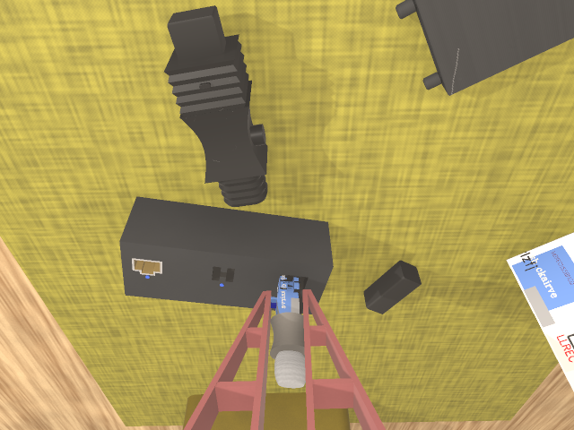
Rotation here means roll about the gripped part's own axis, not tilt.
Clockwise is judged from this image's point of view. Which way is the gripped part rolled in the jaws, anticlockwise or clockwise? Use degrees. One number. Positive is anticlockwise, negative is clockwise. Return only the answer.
-12

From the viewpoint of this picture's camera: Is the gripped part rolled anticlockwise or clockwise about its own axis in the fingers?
Clockwise

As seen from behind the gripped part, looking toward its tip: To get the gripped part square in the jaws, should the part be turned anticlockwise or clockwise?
Anticlockwise
